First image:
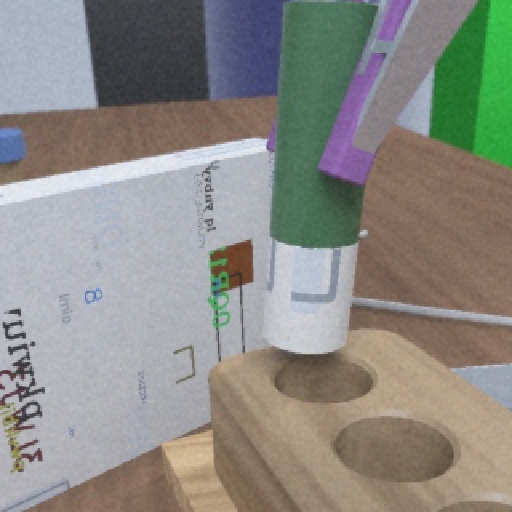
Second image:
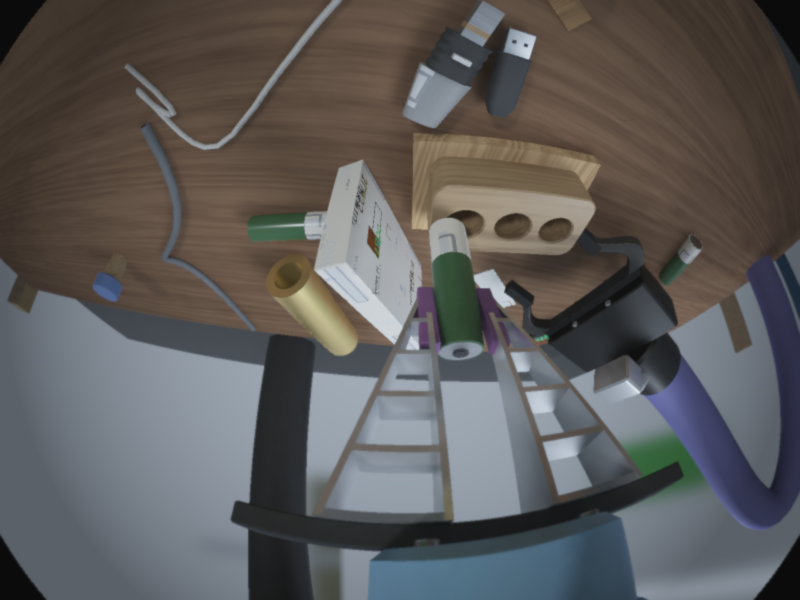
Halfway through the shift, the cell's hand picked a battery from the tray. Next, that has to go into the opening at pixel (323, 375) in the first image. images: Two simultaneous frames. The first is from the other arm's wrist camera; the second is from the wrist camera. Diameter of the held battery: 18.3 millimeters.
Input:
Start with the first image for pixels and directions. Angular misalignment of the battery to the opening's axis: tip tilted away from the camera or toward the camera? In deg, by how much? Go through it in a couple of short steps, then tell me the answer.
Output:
If it were straight, the battery would be seen about 64° from end-on
It's seen about 67° from end-on
Its back end leans 67 - 64 = 3° away from the camera, so its tip points toward the camera
Answer: toward, 3°

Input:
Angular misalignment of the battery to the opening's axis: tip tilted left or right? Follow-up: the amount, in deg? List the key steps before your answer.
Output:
Tip at (304, 337)
50 mm back along its center line: (326, 93)
If it were straight, that would be at (304, 94)
The difference has a component of 21.8 px right
At about 5.41 px/mm, that's 21.8 / 5.41 = 4.0 mm
Its back end leans asin(4.0 / 50) = 5° that way, so its tip points left
Answer: left, 5°

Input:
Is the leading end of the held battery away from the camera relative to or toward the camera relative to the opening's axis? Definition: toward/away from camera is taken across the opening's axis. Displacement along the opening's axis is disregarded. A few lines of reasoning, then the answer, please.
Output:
The first image: tip at (304, 337), opening at (323, 375)
The second image: tip at (447, 231), opening at (464, 225)
Let g be the gap along the axis, d the offset away from the first image's camera, and s the offset to the right in the first image
s ≈ -4.1 mm
In the first image it looks 8.2 mm out along the axis: 0.88 g + 0.48 d + 0.01 s = 8.2
In the second image it looks 1.6 mm out along the axis: 0.74 g - 0.46 d - 0.5 s = 1.6
Solving: g = 4.7 mm, d = 8.5 mm
Answer: away

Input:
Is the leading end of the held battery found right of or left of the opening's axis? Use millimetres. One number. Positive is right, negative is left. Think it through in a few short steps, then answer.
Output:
Tip at (304, 337), opening at (323, 375)
Gap along the axis ≈ 4.7 mm
Pushed straight in, it lands at (304, 356)
Its miss has a component of 18.8 px left
Scale that way ≈ 4.65 px/mm
Offset = 18.8 / 4.65 = 4.0 mm
Answer: -4.0

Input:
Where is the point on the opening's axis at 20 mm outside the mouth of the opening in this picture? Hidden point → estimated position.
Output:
(324, 286)

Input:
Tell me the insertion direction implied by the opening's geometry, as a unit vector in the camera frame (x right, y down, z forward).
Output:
[0.05, 0.89, 0.45]

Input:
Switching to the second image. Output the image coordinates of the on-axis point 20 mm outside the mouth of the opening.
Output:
(469, 255)

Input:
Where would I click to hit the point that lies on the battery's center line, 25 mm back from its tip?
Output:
(452, 268)

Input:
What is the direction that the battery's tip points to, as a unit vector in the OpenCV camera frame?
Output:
[0.02, -0.83, 0.56]

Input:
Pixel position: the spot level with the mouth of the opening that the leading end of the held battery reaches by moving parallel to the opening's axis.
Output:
(446, 224)

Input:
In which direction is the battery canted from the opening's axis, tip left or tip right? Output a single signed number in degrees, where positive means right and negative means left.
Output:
-1

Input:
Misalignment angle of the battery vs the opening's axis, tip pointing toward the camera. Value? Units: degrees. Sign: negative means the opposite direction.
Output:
-5

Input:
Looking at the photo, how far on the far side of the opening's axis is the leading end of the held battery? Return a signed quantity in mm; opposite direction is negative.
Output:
-2.4
